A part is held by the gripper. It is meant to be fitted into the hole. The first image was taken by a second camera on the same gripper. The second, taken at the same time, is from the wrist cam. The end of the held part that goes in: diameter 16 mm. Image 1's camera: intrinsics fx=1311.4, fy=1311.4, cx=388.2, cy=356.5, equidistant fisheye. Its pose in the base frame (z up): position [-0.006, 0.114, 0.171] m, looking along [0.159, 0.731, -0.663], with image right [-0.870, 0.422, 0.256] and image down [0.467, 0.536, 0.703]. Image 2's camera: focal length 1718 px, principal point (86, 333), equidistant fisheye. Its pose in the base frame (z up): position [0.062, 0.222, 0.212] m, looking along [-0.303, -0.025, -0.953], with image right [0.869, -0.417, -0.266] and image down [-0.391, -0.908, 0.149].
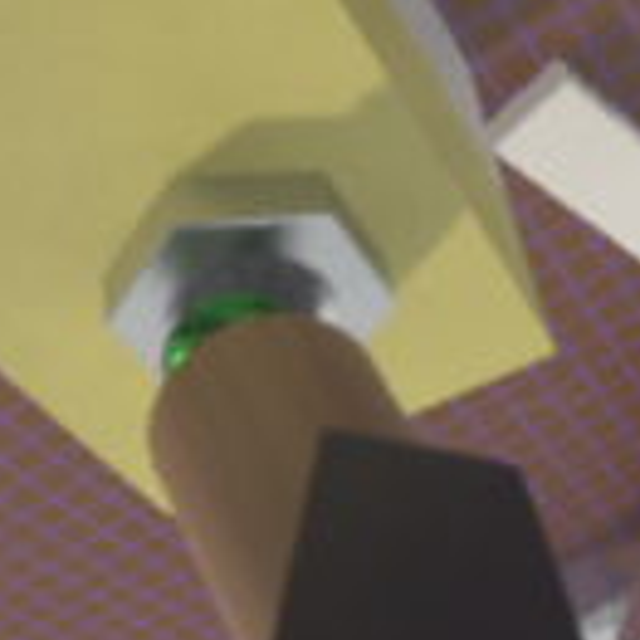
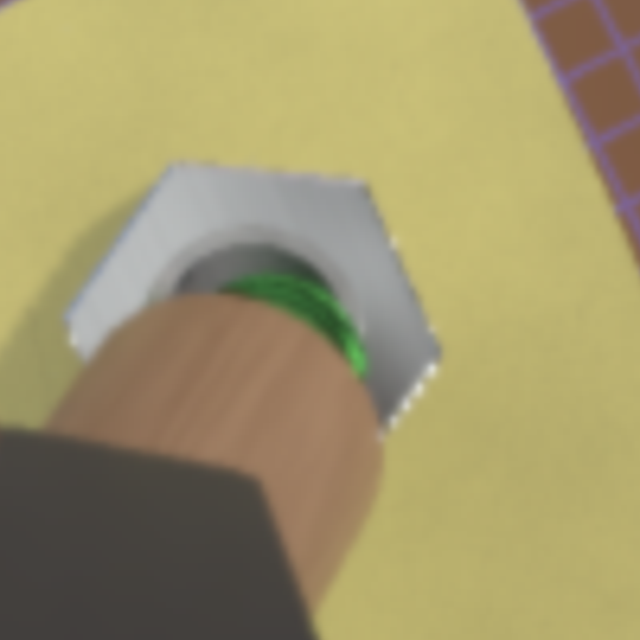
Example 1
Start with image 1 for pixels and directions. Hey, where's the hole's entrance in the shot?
(251, 316)
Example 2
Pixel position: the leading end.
(230, 354)
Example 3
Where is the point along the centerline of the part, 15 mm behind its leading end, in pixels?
(267, 423)
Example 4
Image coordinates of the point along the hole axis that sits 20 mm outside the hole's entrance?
(269, 459)
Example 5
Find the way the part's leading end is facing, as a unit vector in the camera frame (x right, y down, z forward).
[-0.34, -0.46, 0.82]
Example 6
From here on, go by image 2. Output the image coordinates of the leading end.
(278, 356)
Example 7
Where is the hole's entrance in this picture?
(251, 338)
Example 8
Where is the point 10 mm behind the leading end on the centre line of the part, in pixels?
(245, 411)
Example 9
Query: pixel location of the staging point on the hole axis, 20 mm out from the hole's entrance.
(231, 366)
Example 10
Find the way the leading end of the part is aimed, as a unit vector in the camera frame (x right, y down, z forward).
[0.35, -0.41, 0.84]
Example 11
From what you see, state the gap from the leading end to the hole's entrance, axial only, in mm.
5.9
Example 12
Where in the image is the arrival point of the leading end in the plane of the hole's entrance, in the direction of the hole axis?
(282, 348)
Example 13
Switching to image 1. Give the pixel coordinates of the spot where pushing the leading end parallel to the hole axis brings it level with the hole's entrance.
(226, 314)
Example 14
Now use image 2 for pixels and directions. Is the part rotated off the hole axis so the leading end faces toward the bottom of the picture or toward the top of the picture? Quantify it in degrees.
19 deg up
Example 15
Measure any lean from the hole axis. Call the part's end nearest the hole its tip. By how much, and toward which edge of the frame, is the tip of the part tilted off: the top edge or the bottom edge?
19° toward the top edge
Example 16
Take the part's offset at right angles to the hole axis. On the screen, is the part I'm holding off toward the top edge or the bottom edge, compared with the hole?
bottom
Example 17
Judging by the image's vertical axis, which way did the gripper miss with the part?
Down
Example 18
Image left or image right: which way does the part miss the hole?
Image right
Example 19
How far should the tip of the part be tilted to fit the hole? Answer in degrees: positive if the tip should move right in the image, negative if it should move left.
-12°
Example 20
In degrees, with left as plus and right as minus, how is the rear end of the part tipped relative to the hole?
+12°
